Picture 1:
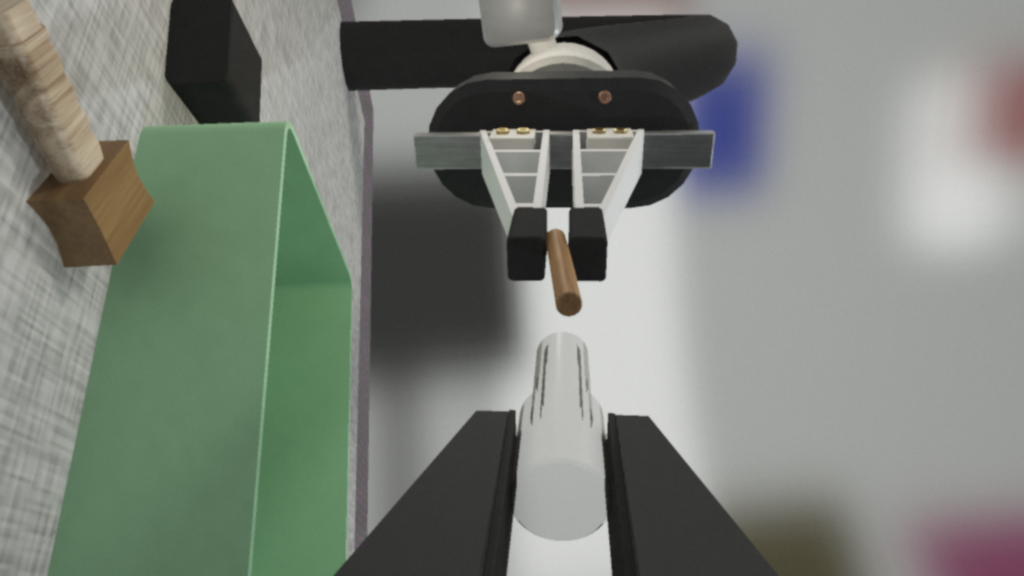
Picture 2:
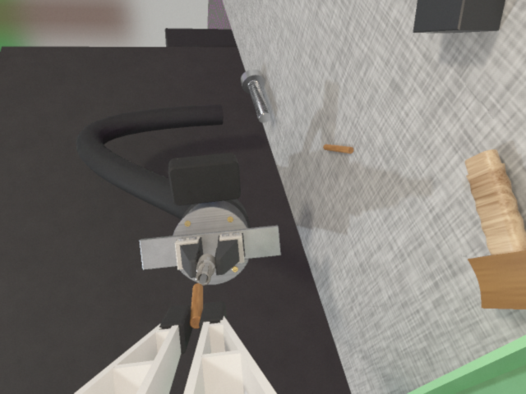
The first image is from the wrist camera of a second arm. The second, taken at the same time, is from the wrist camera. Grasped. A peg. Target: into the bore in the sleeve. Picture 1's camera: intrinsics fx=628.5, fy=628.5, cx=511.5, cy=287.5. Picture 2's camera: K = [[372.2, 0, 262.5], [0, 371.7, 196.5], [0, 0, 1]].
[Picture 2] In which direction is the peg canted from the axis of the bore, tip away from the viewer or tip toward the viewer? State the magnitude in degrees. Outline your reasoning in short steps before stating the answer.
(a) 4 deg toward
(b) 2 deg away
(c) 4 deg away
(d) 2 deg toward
Tip at [198, 288]
30 mm back along its center line: [197, 309]
If it were straight, that would be at [191, 310]
The difference has a component of 1.9 px toward the viewer
At about 2.2 px/mm, that's 1.9 / 2.2 = 0.9 mm
Its back end leans asin(0.9 / 30) = 2° that way, so its tip points away from the viewer
So: b
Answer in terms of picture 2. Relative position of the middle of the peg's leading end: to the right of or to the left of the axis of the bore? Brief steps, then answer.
Tip at [198, 288], bore at [203, 278]
Gap along the axis ≈ 18.8 mm
Pushed straight in, it lands at [201, 277]
Its miss has a component of 2.5 px to the left
Scale that way ≈ 1.75 px/mm
Offset = 2.5 / 1.75 = 1.4 mm
So: Left
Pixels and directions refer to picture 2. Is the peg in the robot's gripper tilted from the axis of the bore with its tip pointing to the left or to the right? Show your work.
Tip at [198, 288]
30 mm back along its center line: [197, 309]
If it were straight, that would be at [191, 310]
The difference has a component of 4.8 px to the right
At about 2.27 px/mm, that's 4.8 / 2.27 = 2.1 mm
Its back end leans asin(2.1 / 30) = 4° that way, so its tip points to the left
So: Left
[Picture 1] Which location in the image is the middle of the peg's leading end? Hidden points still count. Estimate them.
[569, 305]
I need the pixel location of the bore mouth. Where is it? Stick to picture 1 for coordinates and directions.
[562, 354]
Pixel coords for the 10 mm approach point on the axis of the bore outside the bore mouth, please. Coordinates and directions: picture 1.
[562, 328]
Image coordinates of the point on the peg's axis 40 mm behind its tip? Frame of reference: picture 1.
[556, 242]
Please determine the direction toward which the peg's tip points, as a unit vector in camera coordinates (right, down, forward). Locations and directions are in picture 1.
[0.00, 0.37, -0.93]
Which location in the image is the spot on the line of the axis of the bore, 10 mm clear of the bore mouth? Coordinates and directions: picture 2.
[201, 284]
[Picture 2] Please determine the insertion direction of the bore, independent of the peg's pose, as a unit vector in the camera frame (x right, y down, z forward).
[-0.08, -0.09, 0.99]
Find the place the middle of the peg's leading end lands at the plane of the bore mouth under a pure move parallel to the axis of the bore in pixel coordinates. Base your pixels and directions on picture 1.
[569, 349]
